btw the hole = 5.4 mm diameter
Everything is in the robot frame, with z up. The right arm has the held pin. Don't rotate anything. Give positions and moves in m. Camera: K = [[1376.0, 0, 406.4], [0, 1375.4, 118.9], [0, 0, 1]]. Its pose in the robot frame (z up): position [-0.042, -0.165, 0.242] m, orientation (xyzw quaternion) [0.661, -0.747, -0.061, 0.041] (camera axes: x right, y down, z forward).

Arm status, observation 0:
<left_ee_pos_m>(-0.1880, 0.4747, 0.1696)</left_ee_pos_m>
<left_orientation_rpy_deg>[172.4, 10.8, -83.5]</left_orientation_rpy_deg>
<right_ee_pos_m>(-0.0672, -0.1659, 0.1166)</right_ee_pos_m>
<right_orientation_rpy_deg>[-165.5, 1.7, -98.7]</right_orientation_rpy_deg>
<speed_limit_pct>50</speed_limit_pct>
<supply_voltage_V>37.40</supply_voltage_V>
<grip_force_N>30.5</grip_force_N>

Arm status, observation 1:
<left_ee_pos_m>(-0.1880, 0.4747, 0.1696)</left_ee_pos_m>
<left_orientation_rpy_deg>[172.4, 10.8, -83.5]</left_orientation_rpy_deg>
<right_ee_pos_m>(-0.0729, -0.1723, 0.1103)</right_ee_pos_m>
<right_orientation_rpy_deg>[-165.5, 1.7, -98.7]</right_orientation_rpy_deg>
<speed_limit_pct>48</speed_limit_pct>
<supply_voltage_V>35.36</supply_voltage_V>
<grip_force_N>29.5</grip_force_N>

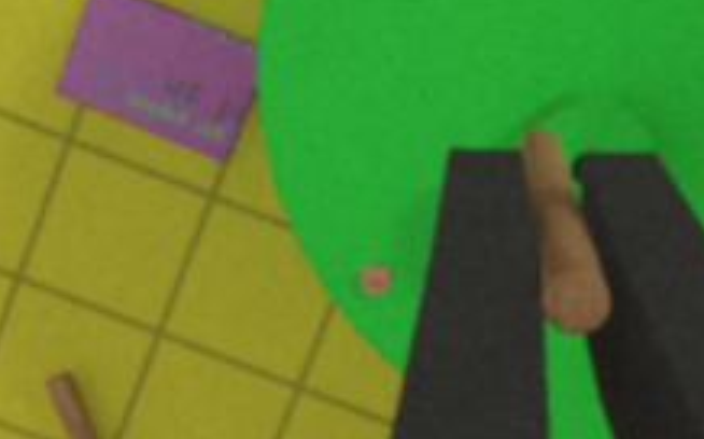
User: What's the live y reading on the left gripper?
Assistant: 0.4747
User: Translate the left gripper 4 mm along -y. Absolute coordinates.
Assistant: (-0.1880, 0.4707, 0.1696)
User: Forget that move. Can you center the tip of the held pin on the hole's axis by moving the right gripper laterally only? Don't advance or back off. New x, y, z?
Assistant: (-0.0796, -0.1795, 0.1103)
